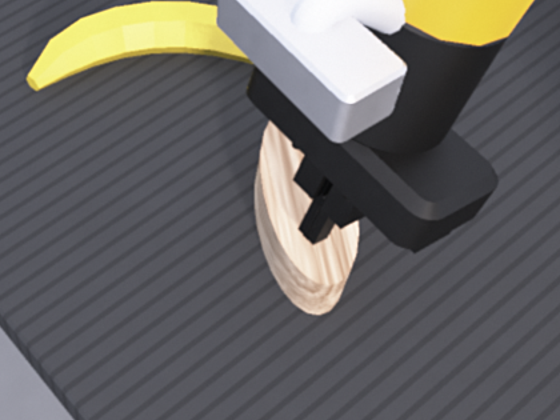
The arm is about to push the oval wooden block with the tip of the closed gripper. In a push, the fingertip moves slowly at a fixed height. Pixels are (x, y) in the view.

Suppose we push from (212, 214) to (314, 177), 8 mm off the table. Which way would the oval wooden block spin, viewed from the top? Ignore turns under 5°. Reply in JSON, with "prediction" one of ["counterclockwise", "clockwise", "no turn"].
{"prediction": "clockwise"}
